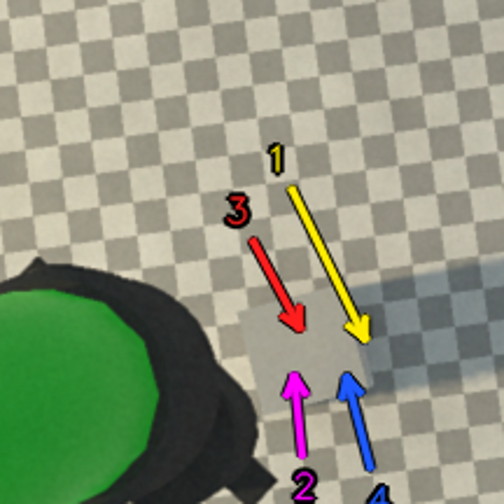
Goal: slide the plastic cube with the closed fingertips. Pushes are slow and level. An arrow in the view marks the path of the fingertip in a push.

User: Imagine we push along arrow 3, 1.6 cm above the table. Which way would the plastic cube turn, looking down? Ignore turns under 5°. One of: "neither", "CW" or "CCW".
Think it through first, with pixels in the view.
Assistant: The push goes from (252, 240) to (299, 328).
In the view, it goes mostly down.
The center of mass is at (307, 349).
The push's line passes through the center of mass.
Pushing down, through the center of mass, slides it with almost no turn.
Answer: neither
